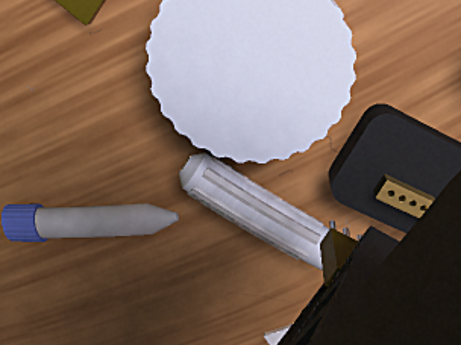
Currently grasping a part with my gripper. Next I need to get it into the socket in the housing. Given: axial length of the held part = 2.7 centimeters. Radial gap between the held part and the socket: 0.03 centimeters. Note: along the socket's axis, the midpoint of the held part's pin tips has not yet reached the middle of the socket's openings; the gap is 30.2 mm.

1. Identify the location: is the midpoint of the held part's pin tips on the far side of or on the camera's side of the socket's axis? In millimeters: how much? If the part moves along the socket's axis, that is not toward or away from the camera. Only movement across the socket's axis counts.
camera's side, 12.1 mm
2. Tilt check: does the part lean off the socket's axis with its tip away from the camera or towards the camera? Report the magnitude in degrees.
away, 2°
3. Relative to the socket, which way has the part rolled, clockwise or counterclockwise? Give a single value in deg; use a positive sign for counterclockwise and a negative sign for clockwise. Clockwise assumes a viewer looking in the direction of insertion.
-2
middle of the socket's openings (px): (407, 201)
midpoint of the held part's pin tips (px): (352, 233)
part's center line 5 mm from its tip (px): (354, 243)
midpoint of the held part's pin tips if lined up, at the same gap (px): (434, 252)
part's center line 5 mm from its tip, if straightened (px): (355, 243)
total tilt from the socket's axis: 2°
